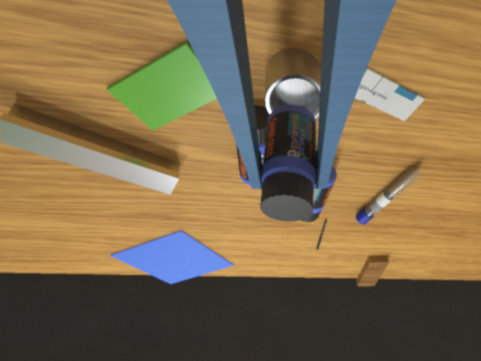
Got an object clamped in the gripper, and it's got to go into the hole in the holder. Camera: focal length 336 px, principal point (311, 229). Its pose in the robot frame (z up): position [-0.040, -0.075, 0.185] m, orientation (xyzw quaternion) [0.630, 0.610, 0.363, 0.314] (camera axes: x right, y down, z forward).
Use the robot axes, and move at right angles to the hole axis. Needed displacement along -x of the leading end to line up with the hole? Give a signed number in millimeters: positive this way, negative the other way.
-2
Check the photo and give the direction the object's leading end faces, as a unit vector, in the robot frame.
[-0.11, 0.09, -0.99]
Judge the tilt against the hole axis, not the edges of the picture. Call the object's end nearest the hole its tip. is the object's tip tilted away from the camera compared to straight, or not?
no
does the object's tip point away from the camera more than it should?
no
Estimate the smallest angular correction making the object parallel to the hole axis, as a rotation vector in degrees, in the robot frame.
[-5, -6, 0]
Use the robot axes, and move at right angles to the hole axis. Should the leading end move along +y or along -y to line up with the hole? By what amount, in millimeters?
+y, 2 mm
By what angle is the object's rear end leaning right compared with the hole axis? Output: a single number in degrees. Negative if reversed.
-6
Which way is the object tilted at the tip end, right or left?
Right
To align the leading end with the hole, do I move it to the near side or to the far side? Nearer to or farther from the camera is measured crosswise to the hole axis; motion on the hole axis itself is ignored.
Far side
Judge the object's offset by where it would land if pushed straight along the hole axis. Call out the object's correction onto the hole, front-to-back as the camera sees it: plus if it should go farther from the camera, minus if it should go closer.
+3 mm
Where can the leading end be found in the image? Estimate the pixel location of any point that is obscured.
(292, 120)
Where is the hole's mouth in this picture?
(295, 102)
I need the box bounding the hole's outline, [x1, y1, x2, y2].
[270, 80, 319, 122]
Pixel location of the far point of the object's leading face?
(293, 134)
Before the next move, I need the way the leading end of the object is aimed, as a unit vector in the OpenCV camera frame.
[0.02, -0.89, 0.45]
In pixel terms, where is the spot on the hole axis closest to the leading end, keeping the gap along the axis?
(297, 124)
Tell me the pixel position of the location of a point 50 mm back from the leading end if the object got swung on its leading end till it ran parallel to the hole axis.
(297, 196)
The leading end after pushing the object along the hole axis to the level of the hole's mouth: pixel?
(290, 98)
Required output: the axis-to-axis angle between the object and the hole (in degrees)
8 deg
